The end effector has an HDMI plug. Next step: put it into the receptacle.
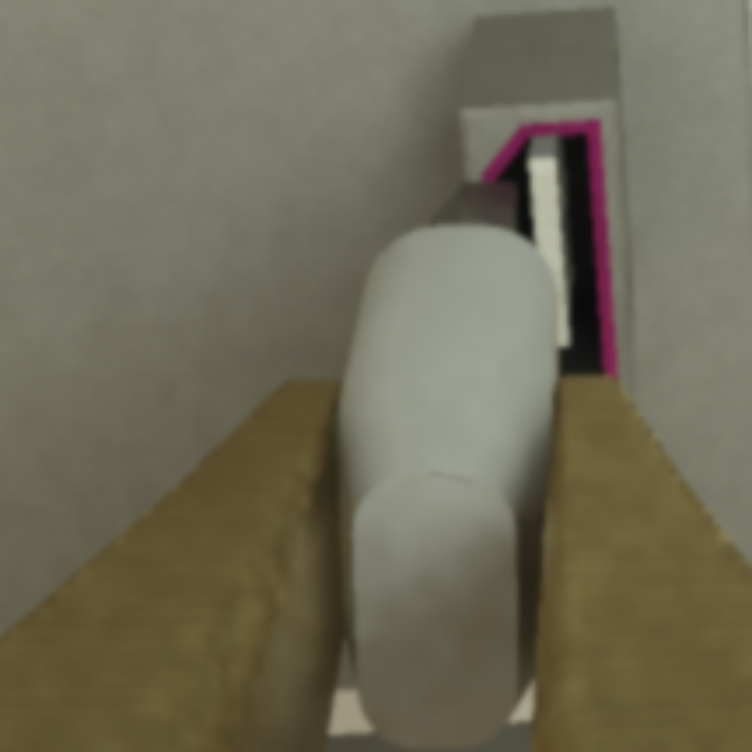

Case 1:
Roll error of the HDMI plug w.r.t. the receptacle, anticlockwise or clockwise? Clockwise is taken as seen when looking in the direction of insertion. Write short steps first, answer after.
Across its leading end, its midline runs from [433, 300] to [517, 299]
Matched to the receptacle, that would run from [433, 302] to [517, 296]
So it's rolled about 3° clockwise
Answer: clockwise

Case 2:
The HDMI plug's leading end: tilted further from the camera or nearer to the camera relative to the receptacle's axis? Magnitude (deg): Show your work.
If it were straight, the HDMI plug would be seen about 29° from end-on
It's seen about 29° from end-on
Its tail end leans 29 - 29 = 0°
Answer: 0°

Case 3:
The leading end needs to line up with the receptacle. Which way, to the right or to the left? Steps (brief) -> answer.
Leading end at [475, 299], receptacle at [549, 260]
Gap along the axis ≈ 0.2 mm
Pushed straight in, it lands at [475, 297]
Its miss has a component of 69.8 px to the left
Scale that way ≈ 18.58 px/mm
Offset = 69.8 / 18.58 = 3.8 mm
Answer: right

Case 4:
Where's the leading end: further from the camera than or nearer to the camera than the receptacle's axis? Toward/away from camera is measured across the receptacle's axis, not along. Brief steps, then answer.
Leading end at [475, 299], receptacle at [549, 260]
Gap along the axis ≈ 0.2 mm
Pushed straight in, it lands at [475, 297]
Its miss has a component of 42.1 px further from the camera
Scale that way ≈ 16.83 px/mm
Offset = 42.1 / 16.83 = 2.5 mm
Answer: further

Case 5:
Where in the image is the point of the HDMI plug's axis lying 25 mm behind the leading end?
[439, 590]

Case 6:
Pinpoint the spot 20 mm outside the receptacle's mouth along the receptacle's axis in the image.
[536, 477]

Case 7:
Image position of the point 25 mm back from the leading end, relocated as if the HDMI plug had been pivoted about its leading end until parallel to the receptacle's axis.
[439, 595]
